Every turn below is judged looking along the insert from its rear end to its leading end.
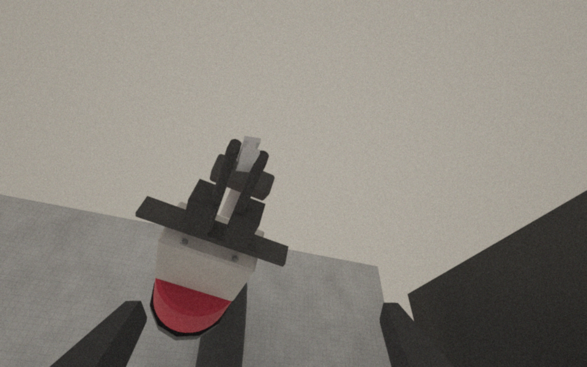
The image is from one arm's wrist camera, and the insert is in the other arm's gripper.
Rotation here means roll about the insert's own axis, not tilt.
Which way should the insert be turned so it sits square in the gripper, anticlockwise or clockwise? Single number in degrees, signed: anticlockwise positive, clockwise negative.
+16
